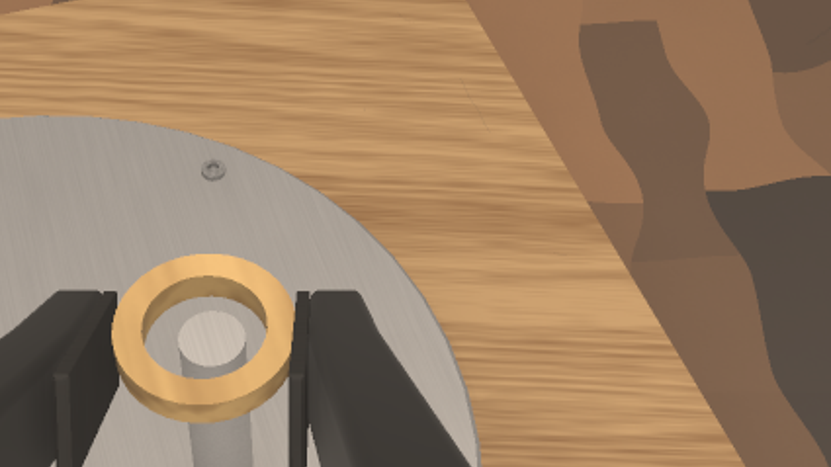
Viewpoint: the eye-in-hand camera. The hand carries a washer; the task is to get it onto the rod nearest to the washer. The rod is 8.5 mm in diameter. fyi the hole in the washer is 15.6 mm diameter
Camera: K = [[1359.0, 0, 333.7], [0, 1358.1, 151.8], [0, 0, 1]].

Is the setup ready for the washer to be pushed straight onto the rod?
Yes. It's lined up and straight, so slide it straight on.
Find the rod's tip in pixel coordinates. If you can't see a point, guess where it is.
[211, 338]
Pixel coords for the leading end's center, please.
[206, 346]
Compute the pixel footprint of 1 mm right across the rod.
7.9
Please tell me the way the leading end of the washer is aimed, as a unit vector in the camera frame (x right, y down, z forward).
[-0.01, 0.68, 0.73]
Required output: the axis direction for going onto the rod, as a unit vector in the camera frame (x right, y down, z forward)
[-0.01, 0.68, 0.73]
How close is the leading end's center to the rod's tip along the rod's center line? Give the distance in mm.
0.2 mm
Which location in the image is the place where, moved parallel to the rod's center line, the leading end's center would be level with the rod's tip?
[206, 346]
